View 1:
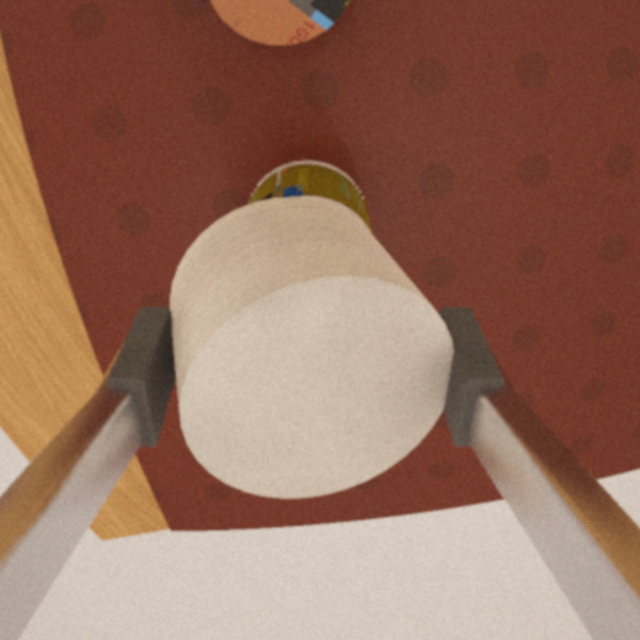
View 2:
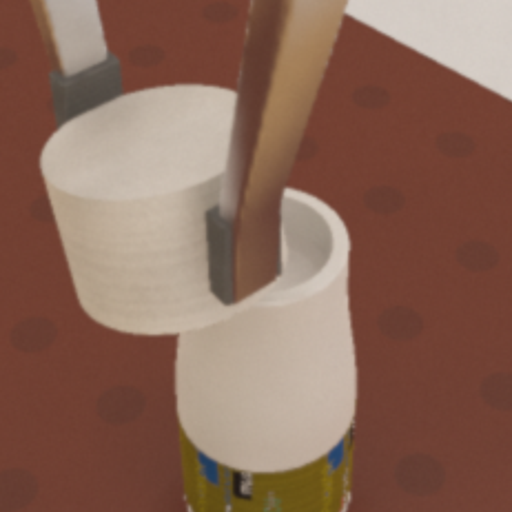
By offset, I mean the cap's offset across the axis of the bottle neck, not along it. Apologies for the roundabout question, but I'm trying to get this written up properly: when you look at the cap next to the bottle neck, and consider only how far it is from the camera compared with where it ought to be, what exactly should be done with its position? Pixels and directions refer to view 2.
Move it farther from the camera
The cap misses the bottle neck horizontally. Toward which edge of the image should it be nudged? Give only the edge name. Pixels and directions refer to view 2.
right
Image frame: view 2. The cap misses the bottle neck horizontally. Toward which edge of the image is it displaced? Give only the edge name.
left
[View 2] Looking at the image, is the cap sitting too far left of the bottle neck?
Yes
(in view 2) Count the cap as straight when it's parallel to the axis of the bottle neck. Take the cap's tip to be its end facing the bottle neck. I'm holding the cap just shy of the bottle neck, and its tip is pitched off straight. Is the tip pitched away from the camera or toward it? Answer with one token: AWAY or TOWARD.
TOWARD
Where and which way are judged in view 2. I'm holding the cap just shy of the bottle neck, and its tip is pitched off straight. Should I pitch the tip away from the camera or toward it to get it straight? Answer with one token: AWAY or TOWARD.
AWAY
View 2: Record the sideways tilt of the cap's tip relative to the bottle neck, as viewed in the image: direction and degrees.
Right, 8°
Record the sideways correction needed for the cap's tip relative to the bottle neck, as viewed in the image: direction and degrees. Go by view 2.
Left, 8°
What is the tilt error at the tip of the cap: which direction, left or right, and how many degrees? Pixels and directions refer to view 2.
Right, 8°
